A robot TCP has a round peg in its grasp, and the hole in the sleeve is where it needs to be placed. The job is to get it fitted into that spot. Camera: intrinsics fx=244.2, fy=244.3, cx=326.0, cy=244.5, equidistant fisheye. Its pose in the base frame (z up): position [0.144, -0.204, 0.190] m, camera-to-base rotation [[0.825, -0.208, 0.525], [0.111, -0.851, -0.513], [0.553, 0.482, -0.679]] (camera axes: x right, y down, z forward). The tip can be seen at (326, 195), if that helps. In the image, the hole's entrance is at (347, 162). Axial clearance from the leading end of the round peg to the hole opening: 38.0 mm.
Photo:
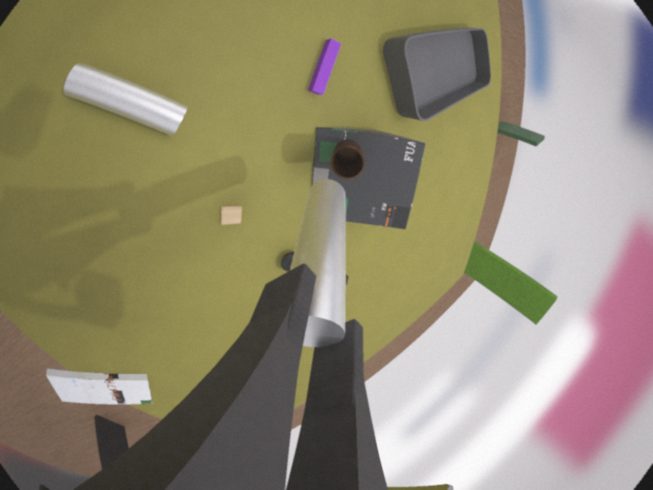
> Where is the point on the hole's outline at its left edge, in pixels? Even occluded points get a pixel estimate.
(332, 162)
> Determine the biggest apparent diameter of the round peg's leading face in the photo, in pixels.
37 px
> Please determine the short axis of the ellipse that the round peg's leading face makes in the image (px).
32 px
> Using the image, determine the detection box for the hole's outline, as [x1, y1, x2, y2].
[332, 147, 363, 177]
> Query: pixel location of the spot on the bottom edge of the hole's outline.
(347, 177)
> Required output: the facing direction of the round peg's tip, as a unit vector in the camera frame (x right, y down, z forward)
[0.06, -0.66, 0.75]
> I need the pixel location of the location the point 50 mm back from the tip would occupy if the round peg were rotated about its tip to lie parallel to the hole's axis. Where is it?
(316, 236)
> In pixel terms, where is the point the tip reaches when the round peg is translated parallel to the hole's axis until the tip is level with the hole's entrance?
(331, 178)
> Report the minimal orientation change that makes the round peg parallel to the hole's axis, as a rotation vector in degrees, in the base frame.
[-7, -3, -6]
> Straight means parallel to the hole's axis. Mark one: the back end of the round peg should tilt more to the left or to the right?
left
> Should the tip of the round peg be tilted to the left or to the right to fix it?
The tip should be tilted to the right.
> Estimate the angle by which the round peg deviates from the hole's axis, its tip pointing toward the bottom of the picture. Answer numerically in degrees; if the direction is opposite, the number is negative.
-9.9
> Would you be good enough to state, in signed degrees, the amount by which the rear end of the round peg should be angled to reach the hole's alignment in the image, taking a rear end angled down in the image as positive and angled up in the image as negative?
-9.9°
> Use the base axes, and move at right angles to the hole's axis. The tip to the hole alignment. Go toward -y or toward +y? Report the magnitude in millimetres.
+y, 13.4 mm
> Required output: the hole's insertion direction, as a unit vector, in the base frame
[0.63, 0.02, -0.78]
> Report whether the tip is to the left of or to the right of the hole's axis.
left
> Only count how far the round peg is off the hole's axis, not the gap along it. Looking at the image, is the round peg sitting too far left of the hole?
Yes
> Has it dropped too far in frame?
Yes
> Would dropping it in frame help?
No
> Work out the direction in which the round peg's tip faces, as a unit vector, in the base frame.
[0.58, 0.18, -0.79]
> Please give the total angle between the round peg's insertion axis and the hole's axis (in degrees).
10.1 degrees
